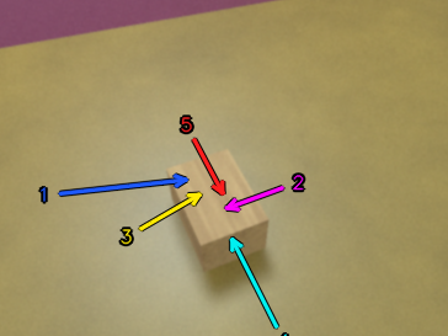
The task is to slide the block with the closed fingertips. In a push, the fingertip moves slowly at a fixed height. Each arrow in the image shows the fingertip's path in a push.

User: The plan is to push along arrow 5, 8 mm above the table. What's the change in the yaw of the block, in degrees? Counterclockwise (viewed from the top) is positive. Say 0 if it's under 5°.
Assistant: -27
